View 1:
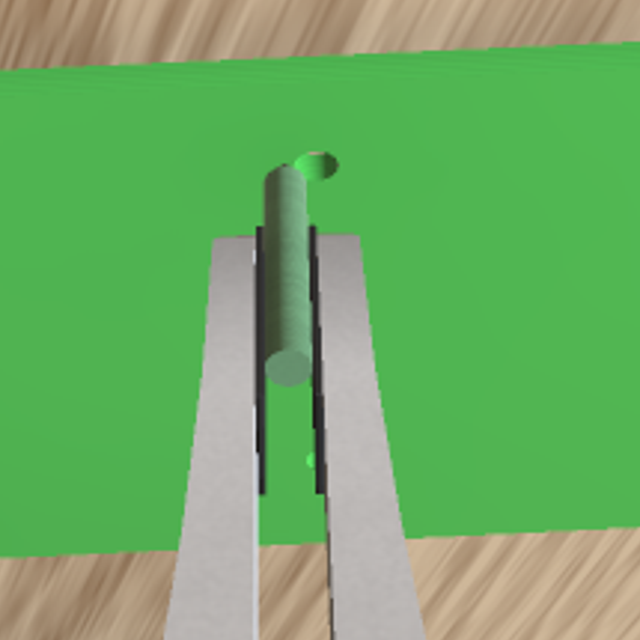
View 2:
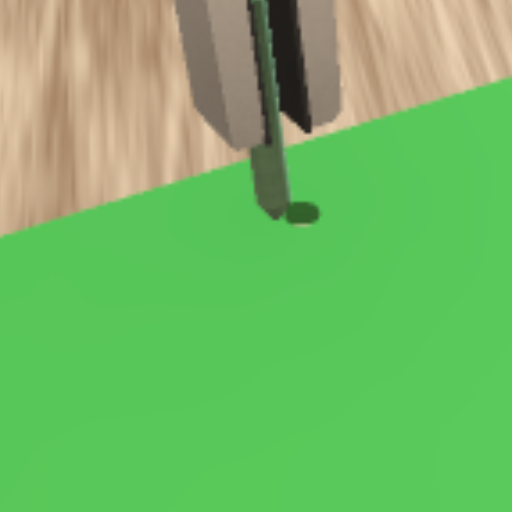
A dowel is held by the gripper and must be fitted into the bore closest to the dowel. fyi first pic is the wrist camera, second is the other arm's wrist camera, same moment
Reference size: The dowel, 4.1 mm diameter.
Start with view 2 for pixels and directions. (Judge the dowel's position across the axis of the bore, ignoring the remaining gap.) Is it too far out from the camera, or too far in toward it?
Too far in toward the camera, 1.1 mm.
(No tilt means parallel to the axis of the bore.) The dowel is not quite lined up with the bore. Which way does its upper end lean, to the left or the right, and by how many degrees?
To the left, 6°
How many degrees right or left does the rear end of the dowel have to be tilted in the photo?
6° right.
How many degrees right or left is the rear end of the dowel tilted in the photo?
6° left.
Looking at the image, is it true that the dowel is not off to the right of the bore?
Yes
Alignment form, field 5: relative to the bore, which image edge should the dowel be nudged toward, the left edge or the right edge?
Right edge
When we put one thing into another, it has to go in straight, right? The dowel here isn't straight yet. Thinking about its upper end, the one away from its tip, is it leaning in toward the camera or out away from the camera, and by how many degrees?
Out away from the camera, 11 degrees.
